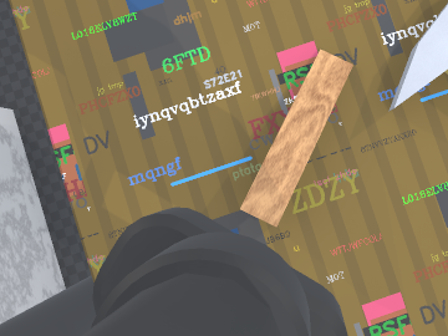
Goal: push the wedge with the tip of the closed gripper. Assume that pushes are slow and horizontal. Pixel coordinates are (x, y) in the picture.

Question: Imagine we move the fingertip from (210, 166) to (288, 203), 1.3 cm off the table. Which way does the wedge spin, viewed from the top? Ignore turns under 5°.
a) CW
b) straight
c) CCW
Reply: c
